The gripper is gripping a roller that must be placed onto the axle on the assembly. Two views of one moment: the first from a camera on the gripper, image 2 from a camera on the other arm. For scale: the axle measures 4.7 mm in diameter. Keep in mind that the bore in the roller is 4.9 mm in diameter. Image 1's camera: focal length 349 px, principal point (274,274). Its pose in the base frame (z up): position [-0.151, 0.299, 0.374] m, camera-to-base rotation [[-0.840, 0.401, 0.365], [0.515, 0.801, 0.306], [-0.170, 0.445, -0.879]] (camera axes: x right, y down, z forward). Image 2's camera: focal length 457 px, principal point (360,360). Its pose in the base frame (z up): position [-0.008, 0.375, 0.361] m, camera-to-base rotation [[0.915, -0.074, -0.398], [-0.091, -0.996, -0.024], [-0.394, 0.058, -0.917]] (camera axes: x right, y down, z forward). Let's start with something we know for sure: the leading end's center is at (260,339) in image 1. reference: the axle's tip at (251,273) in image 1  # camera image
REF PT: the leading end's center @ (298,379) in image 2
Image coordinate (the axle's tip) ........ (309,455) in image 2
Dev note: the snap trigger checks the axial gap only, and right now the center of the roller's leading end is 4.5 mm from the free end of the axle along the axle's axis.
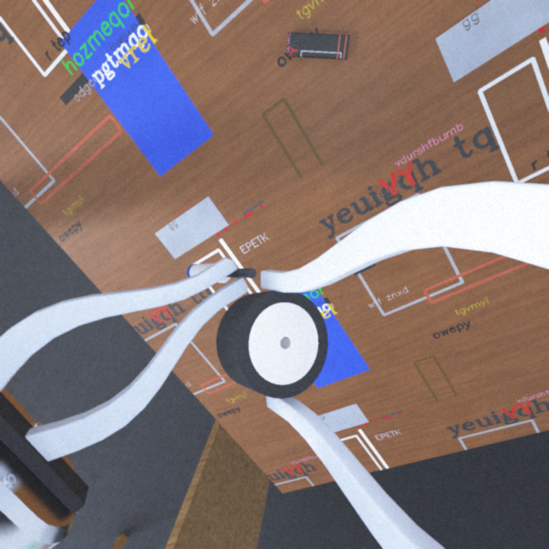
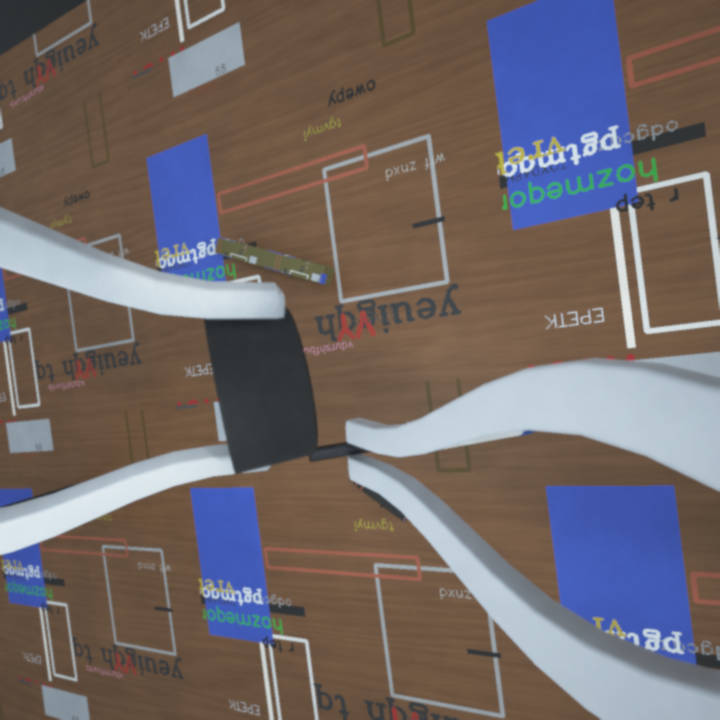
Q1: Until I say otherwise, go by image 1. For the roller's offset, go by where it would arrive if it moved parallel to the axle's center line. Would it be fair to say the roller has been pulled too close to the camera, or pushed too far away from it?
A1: pushed
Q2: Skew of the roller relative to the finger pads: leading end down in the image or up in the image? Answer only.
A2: Down
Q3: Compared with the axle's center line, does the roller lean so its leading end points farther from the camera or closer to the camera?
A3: Farther
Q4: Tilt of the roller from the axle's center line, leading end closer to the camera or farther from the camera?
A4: Farther
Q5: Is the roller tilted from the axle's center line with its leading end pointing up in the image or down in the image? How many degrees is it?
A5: Down, 6 degrees
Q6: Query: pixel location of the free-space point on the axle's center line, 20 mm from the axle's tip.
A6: (273,273)
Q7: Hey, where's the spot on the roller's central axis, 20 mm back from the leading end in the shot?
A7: (283,342)
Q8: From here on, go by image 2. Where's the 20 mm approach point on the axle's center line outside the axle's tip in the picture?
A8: (246,465)
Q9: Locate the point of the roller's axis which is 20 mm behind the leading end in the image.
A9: (227,394)
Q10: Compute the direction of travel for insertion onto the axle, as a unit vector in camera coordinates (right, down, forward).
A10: [0.94, -0.09, 0.33]
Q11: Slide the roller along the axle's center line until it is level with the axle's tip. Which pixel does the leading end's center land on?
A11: (314,378)
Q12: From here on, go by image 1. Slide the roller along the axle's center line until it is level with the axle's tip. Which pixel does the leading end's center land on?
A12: (256,338)
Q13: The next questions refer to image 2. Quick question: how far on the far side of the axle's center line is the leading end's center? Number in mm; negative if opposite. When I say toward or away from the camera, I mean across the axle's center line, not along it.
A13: -20
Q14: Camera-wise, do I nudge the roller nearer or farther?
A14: farther
